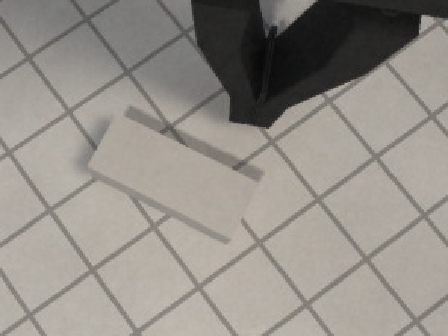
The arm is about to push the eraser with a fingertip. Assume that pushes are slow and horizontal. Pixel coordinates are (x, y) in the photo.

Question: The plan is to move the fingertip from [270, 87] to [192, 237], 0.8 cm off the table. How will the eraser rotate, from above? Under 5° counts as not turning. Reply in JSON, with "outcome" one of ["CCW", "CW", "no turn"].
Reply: {"outcome": "CW"}
